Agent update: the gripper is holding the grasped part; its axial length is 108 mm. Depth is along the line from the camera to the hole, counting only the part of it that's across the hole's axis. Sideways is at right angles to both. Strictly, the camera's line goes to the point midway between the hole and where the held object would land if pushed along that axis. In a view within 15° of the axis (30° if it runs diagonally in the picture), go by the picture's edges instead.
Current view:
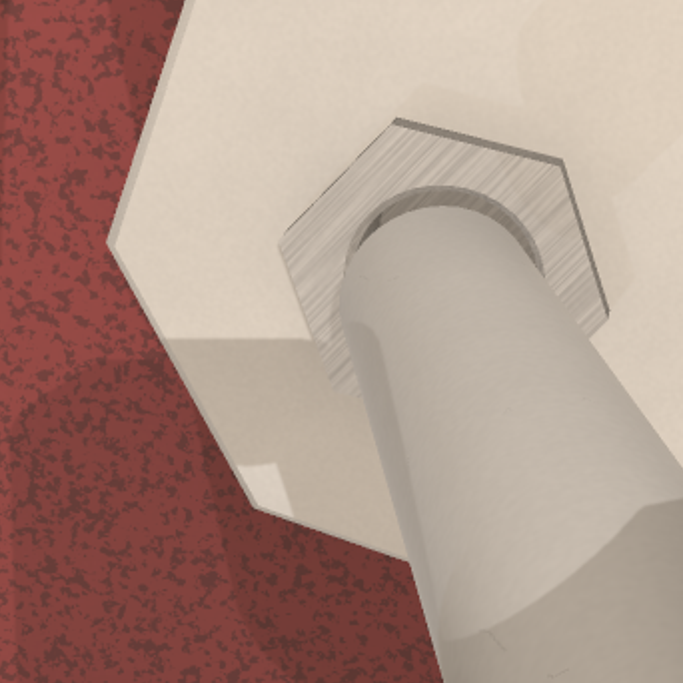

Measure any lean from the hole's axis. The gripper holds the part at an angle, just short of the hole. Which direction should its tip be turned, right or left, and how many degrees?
Right, 15.2 degrees
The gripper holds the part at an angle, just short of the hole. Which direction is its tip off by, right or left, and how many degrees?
Left, 15.2 degrees
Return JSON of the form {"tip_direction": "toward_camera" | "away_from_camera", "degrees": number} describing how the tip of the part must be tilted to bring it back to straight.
{"tip_direction": "toward_camera", "degrees": 9.9}
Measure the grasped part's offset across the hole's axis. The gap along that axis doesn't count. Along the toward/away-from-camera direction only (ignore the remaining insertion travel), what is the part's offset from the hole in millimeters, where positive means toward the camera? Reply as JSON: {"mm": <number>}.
{"mm": 2.1}
